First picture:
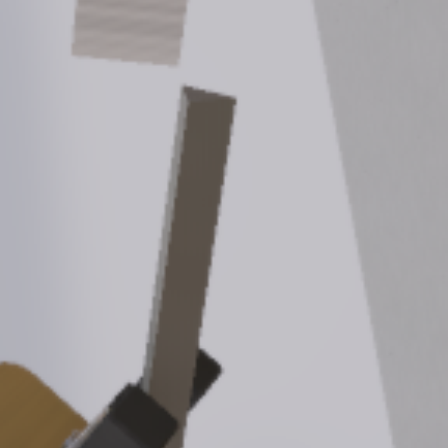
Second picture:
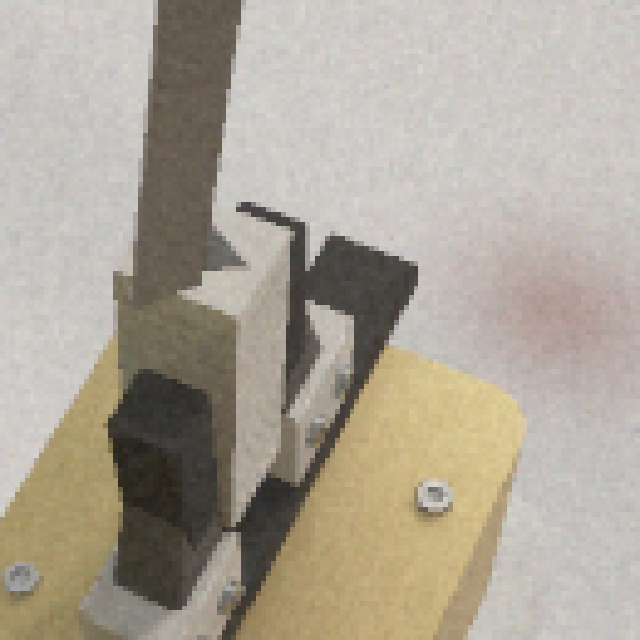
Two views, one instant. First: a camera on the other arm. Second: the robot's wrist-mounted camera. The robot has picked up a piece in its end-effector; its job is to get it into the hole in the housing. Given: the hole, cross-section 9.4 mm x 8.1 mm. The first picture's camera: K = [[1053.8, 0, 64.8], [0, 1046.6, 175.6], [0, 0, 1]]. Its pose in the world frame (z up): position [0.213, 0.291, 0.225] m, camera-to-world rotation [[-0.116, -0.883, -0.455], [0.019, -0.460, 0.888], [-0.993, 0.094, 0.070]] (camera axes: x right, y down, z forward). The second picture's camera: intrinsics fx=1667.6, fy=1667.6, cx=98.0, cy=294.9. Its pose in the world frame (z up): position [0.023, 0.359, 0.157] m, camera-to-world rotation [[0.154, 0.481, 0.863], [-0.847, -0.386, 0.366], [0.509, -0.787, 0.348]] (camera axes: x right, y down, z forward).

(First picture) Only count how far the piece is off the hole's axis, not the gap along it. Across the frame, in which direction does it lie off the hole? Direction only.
right
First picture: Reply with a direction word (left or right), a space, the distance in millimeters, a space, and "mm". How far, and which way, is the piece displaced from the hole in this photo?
right 10.2 mm
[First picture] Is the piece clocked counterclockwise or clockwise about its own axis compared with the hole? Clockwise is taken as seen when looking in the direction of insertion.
Counterclockwise
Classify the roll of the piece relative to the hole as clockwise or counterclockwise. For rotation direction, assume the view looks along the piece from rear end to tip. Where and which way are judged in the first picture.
Counterclockwise
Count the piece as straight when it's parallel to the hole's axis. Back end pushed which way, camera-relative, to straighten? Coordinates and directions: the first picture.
Away from the camera.
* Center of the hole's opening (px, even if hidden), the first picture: (126, 40)
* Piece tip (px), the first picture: (202, 94)
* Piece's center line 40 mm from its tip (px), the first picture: (163, 367)
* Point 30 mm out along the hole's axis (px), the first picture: (102, 248)
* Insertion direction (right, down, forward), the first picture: [0.08, -0.88, -0.46]
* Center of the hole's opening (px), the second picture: (202, 249)
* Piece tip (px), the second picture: (154, 281)
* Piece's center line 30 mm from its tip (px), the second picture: (179, 61)
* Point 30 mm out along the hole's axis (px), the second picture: (201, 27)
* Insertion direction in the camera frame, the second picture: [0.05, 0.62, 0.78]
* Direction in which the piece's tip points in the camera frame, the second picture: [-0.04, 0.59, 0.81]
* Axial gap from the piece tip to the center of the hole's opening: 6.1 mm
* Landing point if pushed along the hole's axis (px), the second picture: (156, 321)
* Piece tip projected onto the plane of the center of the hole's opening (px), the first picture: (209, 49)
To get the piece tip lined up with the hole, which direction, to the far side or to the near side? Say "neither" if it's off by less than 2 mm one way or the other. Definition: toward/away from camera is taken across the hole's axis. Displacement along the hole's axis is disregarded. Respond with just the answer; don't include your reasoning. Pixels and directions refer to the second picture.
Far side
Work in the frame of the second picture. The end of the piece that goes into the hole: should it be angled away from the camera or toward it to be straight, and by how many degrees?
Toward the camera, 3°
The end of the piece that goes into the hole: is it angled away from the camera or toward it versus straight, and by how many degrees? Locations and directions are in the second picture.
Away from the camera, 3°
